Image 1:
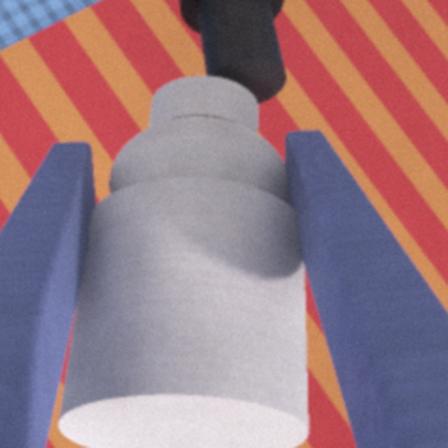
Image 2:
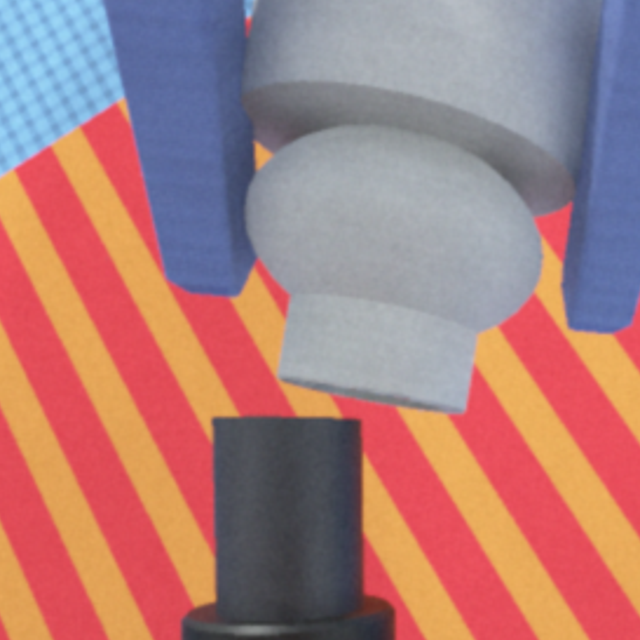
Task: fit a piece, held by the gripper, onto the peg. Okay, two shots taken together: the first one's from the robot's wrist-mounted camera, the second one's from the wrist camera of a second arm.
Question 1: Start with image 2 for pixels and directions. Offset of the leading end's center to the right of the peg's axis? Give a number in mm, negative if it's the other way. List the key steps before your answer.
Leading end at (372, 397), peg at (288, 418)
Gap along the axis ≈ 2.5 mm
Pushed straight on, it lands at (373, 420)
Its miss has a component of 84.2 px right
Scale that way ≈ 9.52 px/mm
Offset = 84.2 / 9.52 = 8.8 mm
=> +8.8

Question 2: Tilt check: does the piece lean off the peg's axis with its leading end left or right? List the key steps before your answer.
Leading end at (372, 397)
30 mm back along its center line: (417, 128)
If it were straight, that would be at (369, 120)
The difference has a component of 47.8 px right
At about 9.31 px/mm, that's 47.8 / 9.31 = 5.1 mm
Its rear end leans asin(5.1 / 30) = 10° that way, so its leading end points left
=> Left

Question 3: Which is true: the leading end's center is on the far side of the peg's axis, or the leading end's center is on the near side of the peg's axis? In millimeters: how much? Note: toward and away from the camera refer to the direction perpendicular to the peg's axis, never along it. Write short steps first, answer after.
Image 2: leading end at (372, 397), peg at (288, 418)
Image 1: leading end at (205, 107), peg at (247, 83)
Let g be the gap along the axis, d the offset away from image 2's camera, and s the offset to the right in image 2
s ≈ 8.8 mm
In image 2 it looks 2.4 mm out along the axis: 1.0 g - 0.03 d = 2.4
In image 1 it looks 3.0 mm out along the axis: 0.8 g + 0.6 d - 0.02 s = 3.0
Solving: g = 2.5 mm, d = 2.0 mm
=> 2.0 mm to the far side
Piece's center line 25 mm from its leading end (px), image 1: (197, 225)
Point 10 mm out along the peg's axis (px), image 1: (255, 125)
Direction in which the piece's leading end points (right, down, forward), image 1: [0.01, -0.79, 0.62]
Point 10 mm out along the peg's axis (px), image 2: (287, 323)
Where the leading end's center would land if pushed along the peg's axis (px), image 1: (203, 96)
